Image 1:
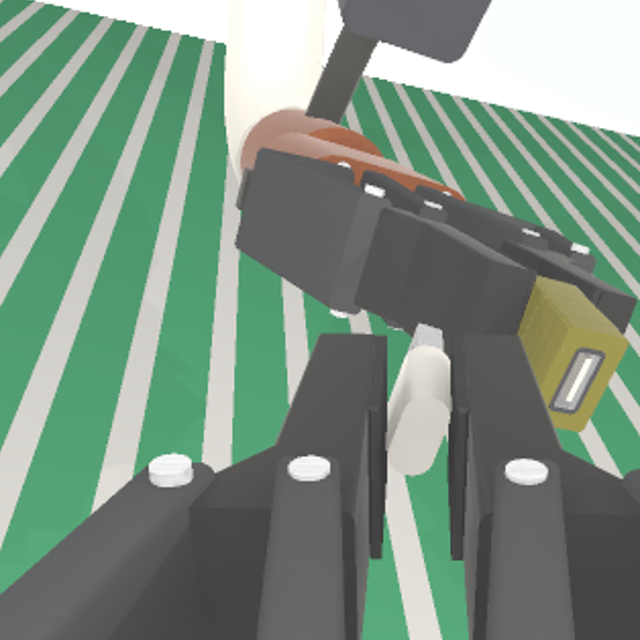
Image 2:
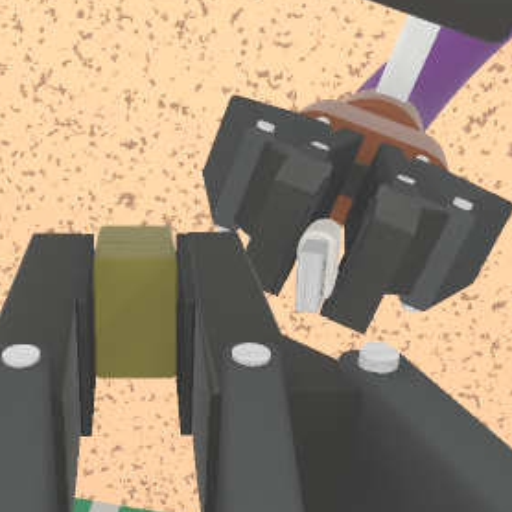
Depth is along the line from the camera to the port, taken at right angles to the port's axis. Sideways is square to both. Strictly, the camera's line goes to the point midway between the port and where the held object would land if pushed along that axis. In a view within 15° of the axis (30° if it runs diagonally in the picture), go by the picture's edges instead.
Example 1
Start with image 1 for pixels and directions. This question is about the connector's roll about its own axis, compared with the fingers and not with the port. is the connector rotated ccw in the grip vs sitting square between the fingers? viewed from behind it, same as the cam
no
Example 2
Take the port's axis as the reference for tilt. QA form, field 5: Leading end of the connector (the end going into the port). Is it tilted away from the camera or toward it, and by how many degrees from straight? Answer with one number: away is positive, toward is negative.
14°
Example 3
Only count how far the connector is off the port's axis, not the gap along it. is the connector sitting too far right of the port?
no
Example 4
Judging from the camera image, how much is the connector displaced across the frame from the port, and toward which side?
20.8 mm toward the left
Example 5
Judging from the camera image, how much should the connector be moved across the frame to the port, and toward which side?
20.8 mm toward the right
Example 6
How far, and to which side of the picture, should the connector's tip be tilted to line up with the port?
10° to the left
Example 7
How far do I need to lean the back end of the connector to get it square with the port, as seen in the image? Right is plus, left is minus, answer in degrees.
10°
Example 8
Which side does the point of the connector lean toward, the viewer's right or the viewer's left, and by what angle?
The viewer's right, 10°
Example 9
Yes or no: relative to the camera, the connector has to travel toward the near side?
No
